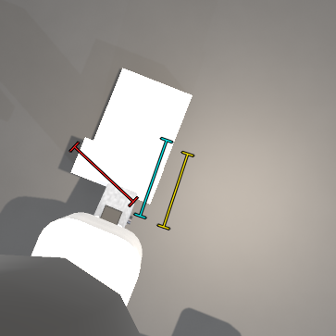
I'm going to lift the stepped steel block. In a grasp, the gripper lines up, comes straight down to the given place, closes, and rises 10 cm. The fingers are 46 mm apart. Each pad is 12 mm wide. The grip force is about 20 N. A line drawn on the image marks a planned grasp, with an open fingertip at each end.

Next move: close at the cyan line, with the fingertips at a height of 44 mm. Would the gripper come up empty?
No
